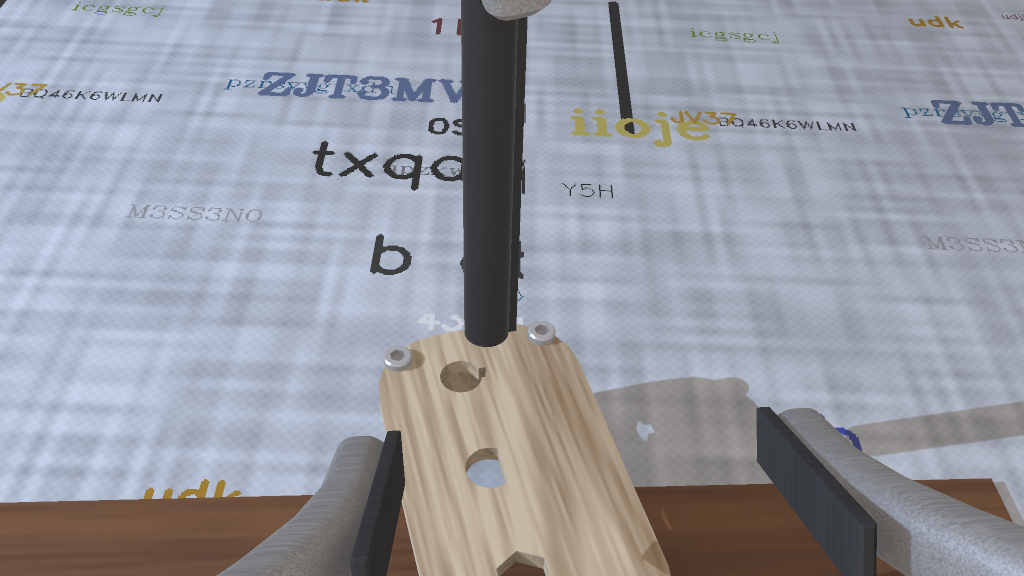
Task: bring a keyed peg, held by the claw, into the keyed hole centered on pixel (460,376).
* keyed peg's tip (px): (486,331)
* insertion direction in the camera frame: [-0.04, 0.73, 0.68]
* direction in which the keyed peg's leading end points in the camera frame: [-0.03, 0.76, 0.65]
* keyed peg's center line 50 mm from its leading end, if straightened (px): (492,98)
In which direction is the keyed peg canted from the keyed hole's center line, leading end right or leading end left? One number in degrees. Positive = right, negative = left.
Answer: 1
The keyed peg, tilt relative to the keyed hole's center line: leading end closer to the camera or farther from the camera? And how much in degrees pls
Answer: closer, 2 deg
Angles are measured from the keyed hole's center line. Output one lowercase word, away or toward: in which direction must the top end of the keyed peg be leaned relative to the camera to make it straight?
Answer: toward
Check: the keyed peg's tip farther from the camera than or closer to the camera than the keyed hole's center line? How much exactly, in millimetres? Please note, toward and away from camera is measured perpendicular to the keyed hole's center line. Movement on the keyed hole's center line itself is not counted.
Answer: closer, 8.8 mm
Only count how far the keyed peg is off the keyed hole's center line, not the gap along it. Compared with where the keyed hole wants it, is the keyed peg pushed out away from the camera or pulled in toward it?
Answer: Pulled in
